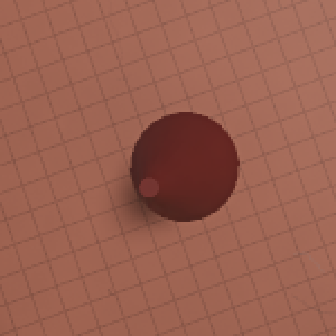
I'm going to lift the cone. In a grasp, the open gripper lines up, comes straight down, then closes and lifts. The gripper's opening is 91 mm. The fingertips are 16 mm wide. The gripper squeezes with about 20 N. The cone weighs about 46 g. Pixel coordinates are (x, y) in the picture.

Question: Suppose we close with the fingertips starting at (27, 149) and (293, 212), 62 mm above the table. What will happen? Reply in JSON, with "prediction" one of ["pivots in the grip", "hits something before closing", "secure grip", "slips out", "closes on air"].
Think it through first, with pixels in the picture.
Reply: Way in: clear.
The fingers overlap it by 19 mm from their tips.
Width at the pads: 14 mm
Once gripped, the pads press on it about 15° from head-on.
Weight: about 46 g
Center of mass: (176, 171), 0 mm horizontally from the middle of where it's gripped
The pads can hold that.
Answer: {"prediction": "secure grip"}
